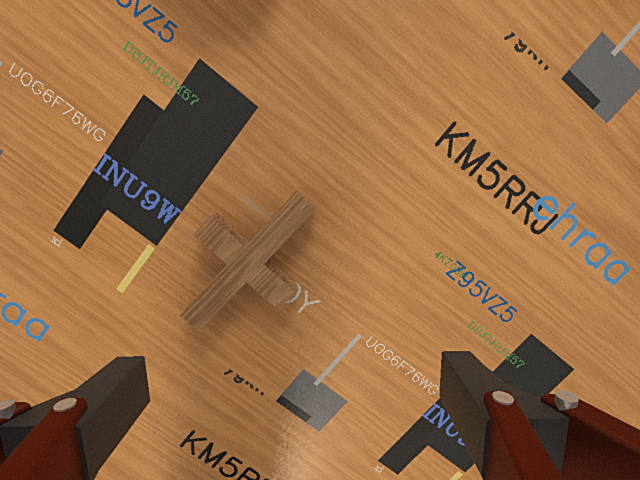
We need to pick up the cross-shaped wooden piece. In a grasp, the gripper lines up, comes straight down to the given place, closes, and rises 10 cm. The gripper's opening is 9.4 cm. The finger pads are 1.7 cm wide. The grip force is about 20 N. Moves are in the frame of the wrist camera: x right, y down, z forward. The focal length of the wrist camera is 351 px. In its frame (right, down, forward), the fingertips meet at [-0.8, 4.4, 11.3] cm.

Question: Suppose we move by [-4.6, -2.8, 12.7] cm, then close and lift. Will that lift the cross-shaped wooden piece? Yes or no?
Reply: No

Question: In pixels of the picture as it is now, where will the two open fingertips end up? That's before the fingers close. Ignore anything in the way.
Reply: [171, 264] and [308, 262]
